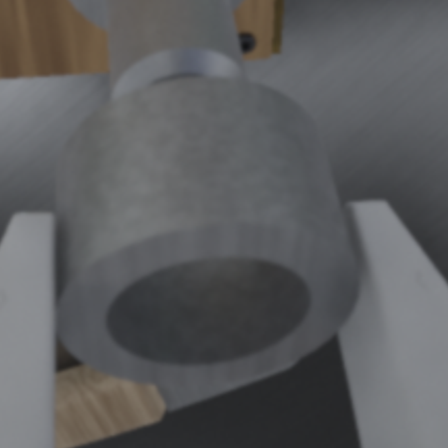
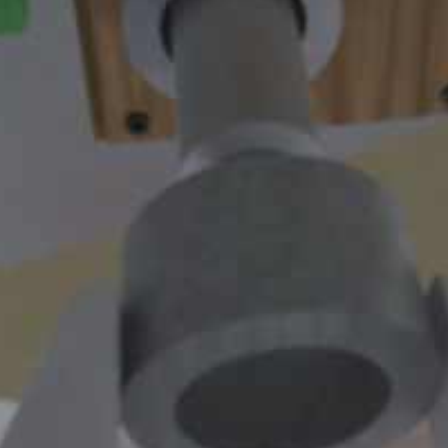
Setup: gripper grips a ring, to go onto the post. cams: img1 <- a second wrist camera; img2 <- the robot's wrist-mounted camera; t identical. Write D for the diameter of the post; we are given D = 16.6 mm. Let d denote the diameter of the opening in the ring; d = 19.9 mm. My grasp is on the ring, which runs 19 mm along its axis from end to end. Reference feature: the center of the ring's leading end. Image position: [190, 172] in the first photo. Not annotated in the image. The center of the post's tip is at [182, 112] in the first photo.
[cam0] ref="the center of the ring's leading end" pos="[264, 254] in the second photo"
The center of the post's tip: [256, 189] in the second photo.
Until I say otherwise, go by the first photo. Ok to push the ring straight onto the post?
Yes. It's lined up and straight, so guide it straight on.

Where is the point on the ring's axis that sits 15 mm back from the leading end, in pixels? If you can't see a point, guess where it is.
[205, 284]

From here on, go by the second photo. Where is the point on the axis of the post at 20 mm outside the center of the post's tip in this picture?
[274, 336]

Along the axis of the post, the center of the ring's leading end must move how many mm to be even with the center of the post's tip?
9 mm

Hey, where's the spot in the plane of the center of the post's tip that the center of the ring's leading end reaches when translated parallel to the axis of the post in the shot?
[256, 189]

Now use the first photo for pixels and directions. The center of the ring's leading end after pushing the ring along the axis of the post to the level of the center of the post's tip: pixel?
[182, 112]
